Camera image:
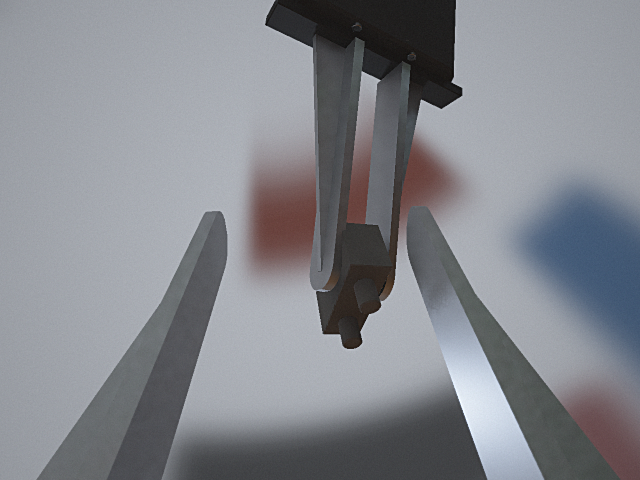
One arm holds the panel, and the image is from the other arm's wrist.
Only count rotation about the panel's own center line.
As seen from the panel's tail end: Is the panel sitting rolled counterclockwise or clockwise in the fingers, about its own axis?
clockwise
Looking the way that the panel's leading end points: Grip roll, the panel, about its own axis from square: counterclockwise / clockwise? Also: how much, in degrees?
clockwise, 14.2°
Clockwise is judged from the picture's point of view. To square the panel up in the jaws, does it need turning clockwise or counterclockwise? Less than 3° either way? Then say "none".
clockwise
